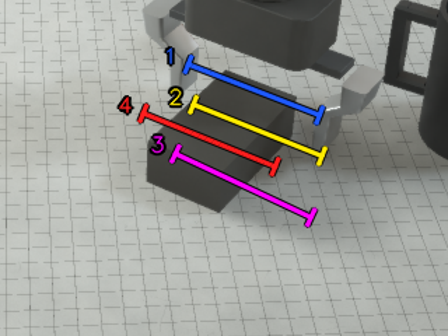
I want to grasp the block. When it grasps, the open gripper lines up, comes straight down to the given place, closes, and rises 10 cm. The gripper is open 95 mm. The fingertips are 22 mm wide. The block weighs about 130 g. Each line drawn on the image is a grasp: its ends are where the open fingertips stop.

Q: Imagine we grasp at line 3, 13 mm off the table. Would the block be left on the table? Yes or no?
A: Yes
